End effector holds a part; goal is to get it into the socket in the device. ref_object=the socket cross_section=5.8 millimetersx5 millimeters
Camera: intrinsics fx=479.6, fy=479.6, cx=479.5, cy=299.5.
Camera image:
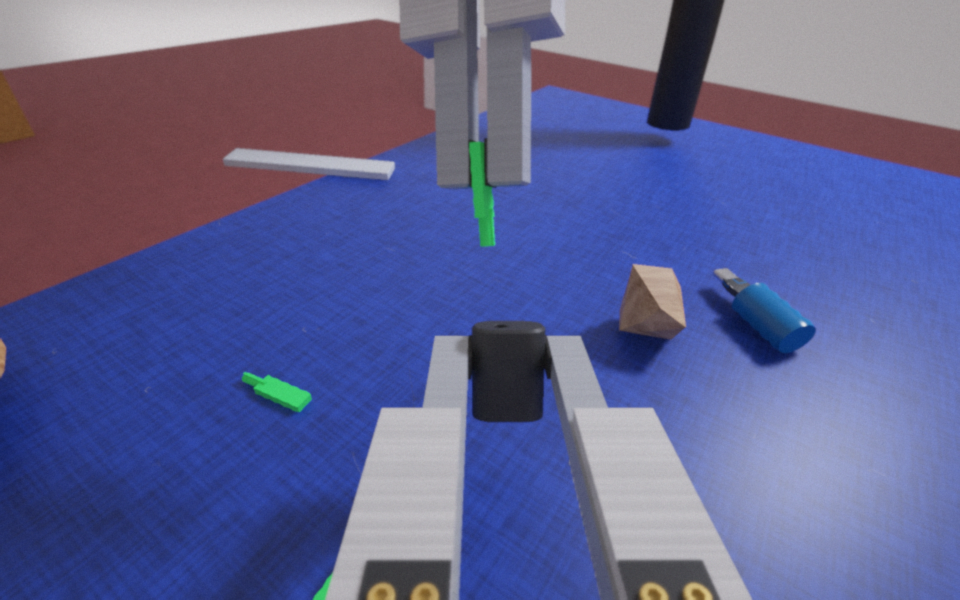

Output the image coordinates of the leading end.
[486, 246]
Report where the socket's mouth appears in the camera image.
[500, 326]
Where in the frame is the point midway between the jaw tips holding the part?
[483, 187]
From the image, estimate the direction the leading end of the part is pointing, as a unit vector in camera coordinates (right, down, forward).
[0.07, 0.98, 0.17]
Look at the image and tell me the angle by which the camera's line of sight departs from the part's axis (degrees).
86°
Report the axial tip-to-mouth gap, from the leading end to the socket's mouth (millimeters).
30 mm
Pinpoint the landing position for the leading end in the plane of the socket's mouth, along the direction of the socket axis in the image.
[486, 322]
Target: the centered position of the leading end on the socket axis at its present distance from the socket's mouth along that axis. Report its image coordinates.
[501, 247]
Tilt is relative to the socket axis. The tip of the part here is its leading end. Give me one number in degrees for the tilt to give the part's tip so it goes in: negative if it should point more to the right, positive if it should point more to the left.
+4°
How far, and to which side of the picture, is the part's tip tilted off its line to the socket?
4° to the right
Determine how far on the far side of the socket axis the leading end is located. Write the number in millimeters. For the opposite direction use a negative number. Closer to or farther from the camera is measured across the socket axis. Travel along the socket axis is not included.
+6
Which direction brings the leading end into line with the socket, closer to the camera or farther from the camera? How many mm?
Closer, 6 mm
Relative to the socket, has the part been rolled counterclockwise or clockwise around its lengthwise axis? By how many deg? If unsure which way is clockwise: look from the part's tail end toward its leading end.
Unclear from this view: probably between 31° clockwise and 2° counterclockwise. I'd look again from closer, or from another side.
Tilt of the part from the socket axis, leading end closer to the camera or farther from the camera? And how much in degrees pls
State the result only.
Closer, 1°
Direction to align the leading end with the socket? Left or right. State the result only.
Right
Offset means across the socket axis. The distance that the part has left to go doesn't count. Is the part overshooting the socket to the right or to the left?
left
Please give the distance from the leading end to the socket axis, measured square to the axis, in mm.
8 mm
